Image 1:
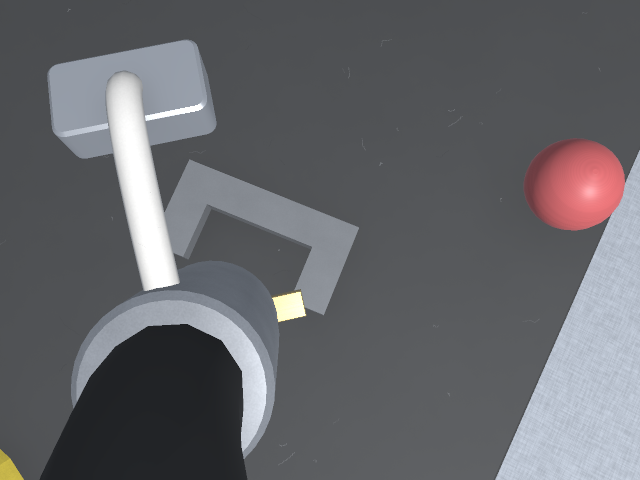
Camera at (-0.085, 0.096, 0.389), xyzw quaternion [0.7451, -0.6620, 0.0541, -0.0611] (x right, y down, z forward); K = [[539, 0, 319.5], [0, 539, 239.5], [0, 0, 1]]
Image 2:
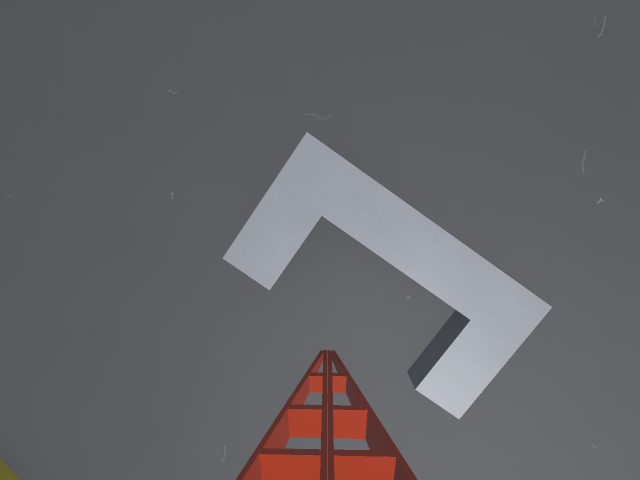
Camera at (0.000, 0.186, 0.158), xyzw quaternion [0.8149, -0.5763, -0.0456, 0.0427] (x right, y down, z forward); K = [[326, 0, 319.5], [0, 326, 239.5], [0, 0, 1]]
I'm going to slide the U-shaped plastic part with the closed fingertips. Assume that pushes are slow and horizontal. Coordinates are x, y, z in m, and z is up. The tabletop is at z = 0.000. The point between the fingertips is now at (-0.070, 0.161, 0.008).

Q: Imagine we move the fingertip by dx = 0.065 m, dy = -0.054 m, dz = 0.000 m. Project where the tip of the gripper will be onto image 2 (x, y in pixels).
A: (485, 265)

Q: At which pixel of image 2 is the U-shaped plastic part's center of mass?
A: (393, 265)

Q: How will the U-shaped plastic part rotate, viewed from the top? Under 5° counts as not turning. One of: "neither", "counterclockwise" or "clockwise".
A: counterclockwise

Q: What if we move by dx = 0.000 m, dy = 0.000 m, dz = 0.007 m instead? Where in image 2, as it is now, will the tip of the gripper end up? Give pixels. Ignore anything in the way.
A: (327, 360)
